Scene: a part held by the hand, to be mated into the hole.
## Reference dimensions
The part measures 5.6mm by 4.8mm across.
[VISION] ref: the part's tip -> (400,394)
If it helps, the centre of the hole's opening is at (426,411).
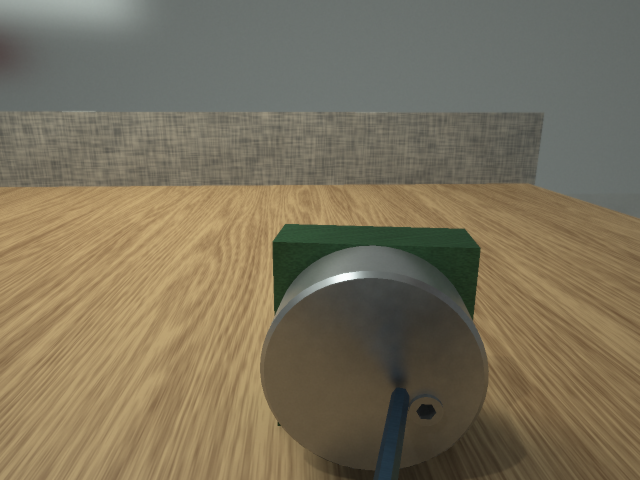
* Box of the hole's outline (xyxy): [416, 404, 435, 419]
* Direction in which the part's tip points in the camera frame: [0.26, -0.21, 0.94]
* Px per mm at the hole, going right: 3.2
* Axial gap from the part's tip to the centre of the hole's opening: 1.4 mm
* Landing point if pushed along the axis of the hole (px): (400,391)
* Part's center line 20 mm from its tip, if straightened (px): (405,439)
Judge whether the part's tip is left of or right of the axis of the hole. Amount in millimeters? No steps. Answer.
7.0 mm left
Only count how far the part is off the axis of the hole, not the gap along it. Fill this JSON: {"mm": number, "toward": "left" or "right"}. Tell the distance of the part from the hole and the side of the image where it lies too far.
{"mm": 7.0, "toward": "left"}
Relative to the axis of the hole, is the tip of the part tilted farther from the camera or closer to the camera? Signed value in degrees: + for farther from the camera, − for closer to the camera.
5
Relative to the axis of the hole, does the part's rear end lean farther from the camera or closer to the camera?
Closer
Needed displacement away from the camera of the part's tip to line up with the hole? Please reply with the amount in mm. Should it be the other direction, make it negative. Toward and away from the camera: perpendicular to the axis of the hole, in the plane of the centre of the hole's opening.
8.3
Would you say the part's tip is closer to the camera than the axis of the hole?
Yes
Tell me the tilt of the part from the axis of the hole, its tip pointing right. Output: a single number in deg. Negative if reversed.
9
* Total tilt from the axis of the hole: 10°
